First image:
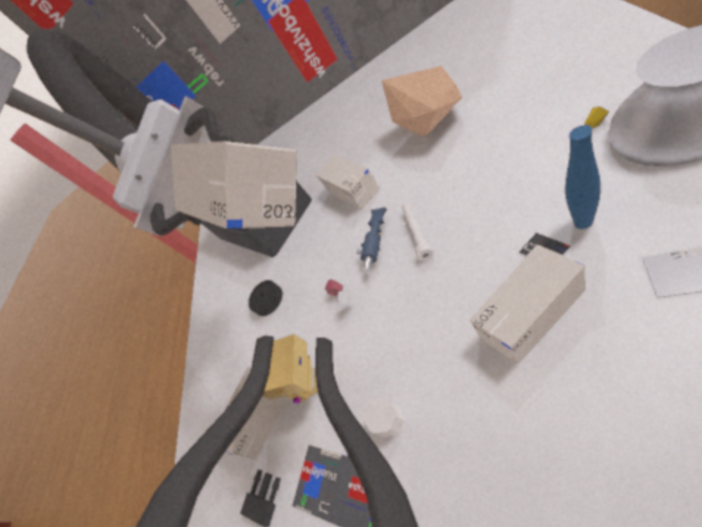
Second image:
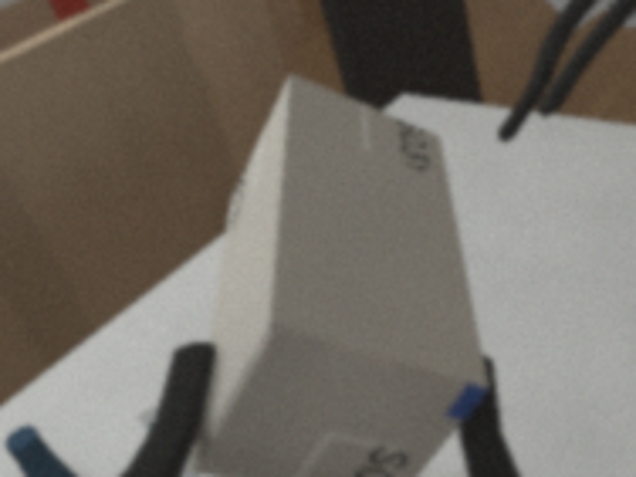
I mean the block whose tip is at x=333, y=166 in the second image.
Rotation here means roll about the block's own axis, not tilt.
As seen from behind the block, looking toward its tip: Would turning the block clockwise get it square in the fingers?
no
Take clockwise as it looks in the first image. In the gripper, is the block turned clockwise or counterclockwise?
counterclockwise
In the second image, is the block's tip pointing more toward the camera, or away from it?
away
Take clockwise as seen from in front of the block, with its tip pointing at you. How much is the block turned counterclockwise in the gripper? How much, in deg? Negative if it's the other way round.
24
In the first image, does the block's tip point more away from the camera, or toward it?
toward
